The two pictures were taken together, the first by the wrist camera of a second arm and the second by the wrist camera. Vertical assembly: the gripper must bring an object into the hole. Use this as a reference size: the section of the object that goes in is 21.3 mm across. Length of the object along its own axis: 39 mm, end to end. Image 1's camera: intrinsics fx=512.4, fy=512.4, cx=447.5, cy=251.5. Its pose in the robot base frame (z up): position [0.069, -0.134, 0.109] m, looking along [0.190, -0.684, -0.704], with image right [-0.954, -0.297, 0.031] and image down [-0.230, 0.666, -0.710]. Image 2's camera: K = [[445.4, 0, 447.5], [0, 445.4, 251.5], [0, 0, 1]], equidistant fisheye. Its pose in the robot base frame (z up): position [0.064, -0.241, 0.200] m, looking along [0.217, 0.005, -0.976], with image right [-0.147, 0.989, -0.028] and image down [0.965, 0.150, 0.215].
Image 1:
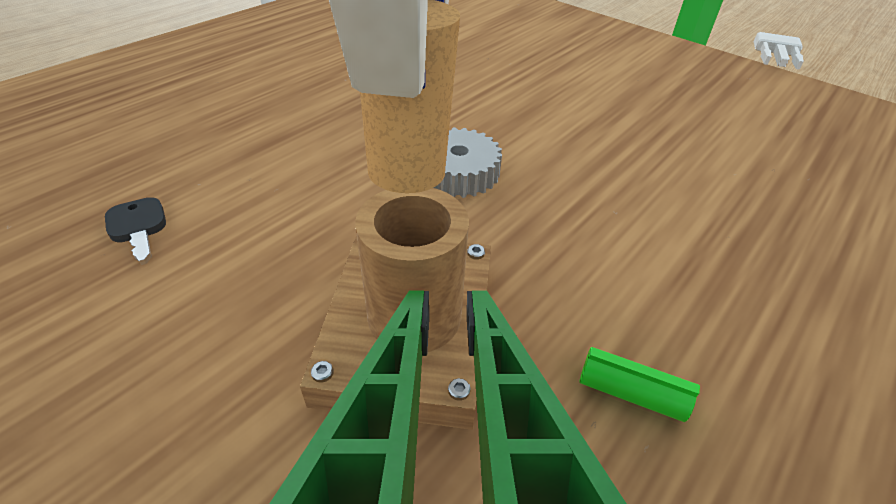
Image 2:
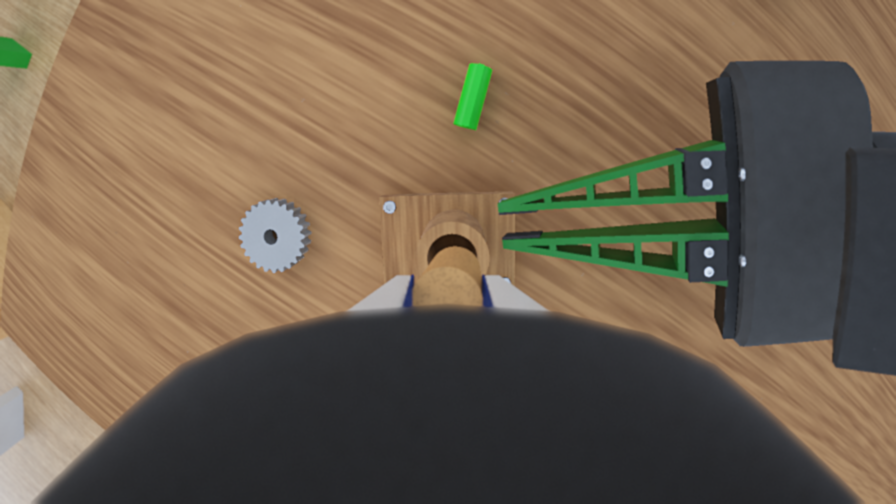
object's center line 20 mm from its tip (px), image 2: (451, 285)
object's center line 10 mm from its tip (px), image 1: (406, 136)
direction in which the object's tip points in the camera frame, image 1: [-0.05, 0.75, 0.66]
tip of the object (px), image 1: (406, 171)
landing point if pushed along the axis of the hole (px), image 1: (408, 223)
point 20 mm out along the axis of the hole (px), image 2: (451, 270)
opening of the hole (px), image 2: (452, 258)

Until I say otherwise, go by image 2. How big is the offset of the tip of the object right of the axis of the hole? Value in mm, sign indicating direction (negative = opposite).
1.6

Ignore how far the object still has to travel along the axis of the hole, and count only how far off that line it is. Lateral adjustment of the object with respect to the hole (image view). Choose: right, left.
Left

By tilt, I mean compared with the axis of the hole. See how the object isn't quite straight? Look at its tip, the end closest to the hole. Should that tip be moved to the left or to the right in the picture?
Left
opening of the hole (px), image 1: (412, 219)
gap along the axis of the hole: 18.1 mm
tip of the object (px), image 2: (455, 271)

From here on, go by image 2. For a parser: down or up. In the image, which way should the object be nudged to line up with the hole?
up

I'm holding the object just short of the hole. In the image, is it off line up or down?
down
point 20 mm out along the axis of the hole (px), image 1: (411, 161)

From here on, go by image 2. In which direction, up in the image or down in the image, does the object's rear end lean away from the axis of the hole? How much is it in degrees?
up, 0.7 degrees
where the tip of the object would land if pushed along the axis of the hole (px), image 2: (455, 260)

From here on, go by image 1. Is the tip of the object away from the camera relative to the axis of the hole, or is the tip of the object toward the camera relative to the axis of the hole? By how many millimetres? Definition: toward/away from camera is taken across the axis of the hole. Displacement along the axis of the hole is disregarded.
toward, 1.4 mm

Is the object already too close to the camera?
Yes

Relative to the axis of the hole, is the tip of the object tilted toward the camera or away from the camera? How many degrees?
toward, 3.2 degrees

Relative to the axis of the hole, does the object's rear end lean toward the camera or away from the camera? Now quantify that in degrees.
away, 3.2 degrees
